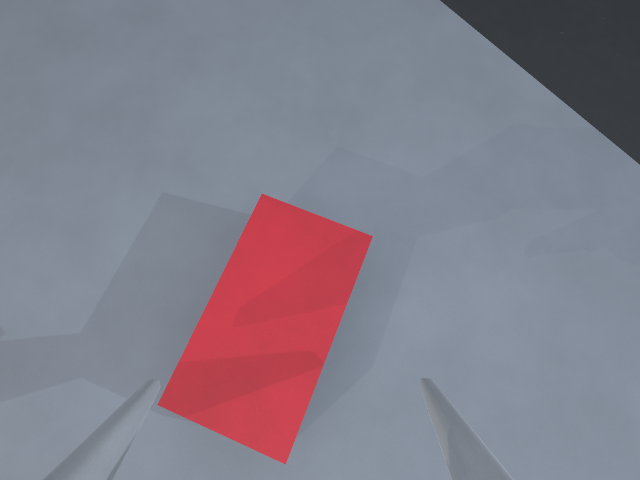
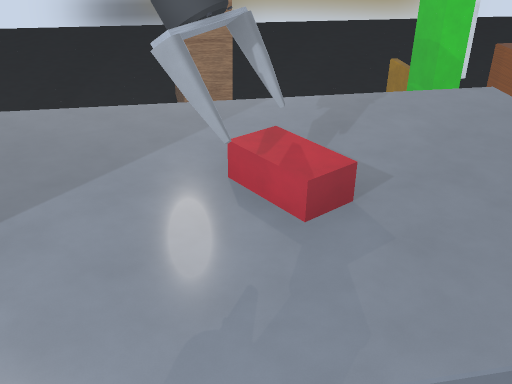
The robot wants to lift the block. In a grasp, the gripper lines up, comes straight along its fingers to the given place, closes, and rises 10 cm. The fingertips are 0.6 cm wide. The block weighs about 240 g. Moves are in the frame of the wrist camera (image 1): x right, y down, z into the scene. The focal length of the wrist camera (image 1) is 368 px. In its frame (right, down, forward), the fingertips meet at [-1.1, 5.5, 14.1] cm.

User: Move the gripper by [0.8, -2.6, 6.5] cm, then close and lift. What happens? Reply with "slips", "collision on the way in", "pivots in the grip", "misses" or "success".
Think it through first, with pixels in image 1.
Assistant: Open fingertips: [224, 291] and [402, 291]
Their height above the table: 0.9 cm
Way in: a finger hits the block at [201, 330].
Answer: collision on the way in

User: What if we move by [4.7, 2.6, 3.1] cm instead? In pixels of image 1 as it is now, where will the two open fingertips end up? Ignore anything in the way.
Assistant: [289, 412] and [502, 411]

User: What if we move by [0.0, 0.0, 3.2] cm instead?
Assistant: [189, 357] and [401, 356]

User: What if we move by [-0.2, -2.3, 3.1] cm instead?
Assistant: [184, 308] and [397, 307]

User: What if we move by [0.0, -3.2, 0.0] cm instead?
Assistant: [160, 298] and [420, 298]

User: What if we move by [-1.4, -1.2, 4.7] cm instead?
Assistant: [172, 323] and [367, 323]

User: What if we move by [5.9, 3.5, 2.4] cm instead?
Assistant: [315, 440] and [537, 439]

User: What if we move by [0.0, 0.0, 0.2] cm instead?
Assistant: [162, 381] and [418, 380]
